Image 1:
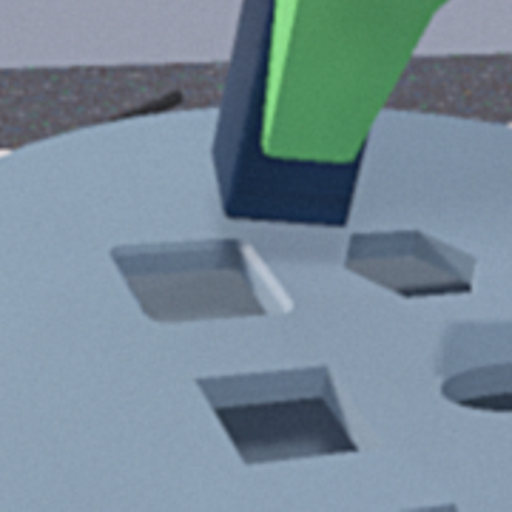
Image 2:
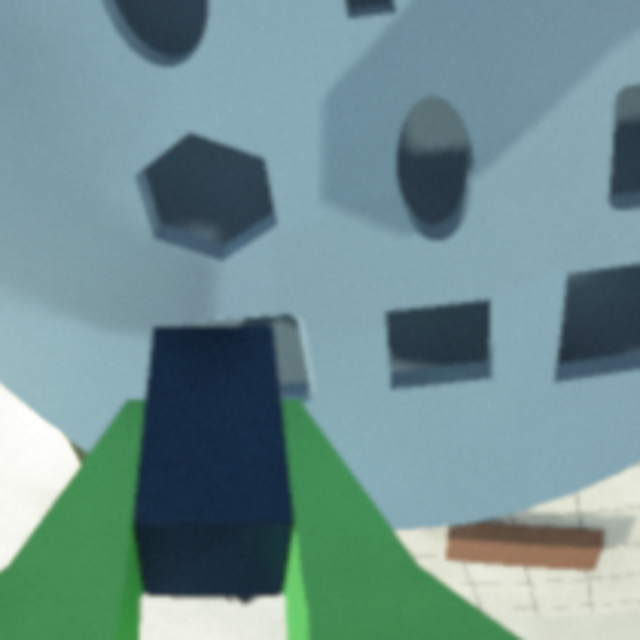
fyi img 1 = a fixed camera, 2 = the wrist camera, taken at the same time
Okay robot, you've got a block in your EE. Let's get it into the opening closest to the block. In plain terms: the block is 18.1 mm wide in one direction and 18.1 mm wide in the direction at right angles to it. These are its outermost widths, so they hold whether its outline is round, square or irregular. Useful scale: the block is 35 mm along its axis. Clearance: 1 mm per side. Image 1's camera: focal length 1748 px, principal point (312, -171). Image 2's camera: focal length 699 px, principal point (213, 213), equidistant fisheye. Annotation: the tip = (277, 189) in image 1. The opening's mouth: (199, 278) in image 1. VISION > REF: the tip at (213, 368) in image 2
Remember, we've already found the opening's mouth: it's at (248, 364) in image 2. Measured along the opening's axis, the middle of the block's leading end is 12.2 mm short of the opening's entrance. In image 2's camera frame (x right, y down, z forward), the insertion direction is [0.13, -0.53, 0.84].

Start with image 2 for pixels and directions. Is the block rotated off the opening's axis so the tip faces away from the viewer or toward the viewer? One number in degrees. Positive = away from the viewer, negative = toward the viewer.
3
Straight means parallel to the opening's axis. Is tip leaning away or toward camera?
away
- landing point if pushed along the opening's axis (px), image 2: (222, 318)
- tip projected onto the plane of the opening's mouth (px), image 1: (265, 265)
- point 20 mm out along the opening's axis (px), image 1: (217, 150)
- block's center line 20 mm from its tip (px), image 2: (213, 468)
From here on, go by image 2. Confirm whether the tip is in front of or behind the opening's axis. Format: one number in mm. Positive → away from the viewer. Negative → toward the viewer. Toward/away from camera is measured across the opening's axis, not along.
-10.0
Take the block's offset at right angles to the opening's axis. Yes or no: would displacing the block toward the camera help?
No
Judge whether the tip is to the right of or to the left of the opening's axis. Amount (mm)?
5.6 mm left
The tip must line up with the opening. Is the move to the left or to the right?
right
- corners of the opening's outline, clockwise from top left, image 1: (113, 249), (240, 240), (290, 308), (154, 320)
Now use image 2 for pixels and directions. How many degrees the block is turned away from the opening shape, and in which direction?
12° clockwise
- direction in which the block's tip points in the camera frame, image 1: [-0.20, 0.92, 0.35]
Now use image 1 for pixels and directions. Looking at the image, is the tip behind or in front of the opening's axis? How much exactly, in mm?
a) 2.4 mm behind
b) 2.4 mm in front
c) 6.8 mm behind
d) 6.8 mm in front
c
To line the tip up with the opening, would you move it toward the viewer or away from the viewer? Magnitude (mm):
6.8 mm toward
